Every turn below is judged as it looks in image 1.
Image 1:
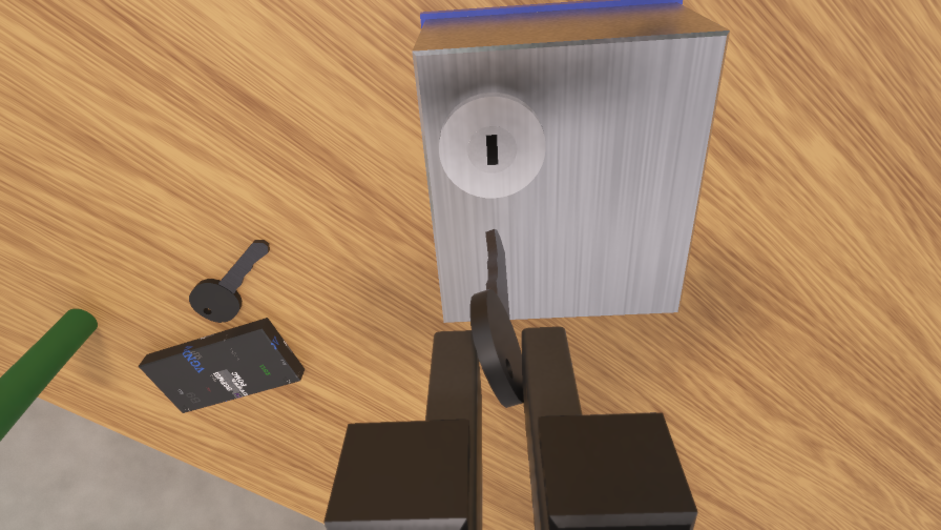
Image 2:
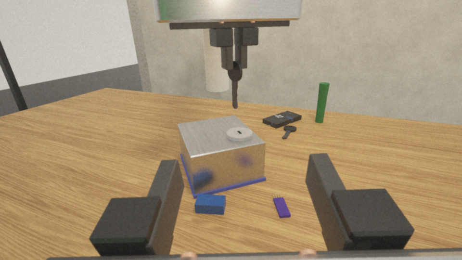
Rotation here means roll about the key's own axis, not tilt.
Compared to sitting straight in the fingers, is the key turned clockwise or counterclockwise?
counterclockwise
